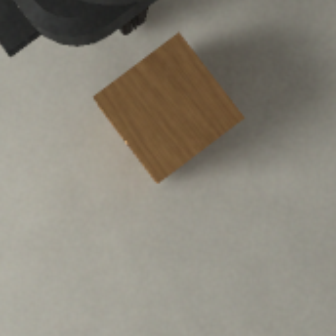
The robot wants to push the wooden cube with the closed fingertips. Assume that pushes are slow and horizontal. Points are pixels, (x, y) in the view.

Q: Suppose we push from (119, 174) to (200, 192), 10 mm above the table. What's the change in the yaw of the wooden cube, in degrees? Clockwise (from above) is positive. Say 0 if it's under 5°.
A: -32
